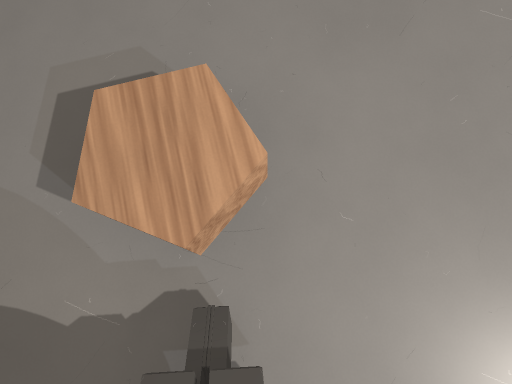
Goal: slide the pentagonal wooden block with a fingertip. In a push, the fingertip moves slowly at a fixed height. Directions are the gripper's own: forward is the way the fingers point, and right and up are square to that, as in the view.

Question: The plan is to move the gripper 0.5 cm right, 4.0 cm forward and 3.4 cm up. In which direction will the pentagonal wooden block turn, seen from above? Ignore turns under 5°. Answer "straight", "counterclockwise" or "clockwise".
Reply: counterclockwise
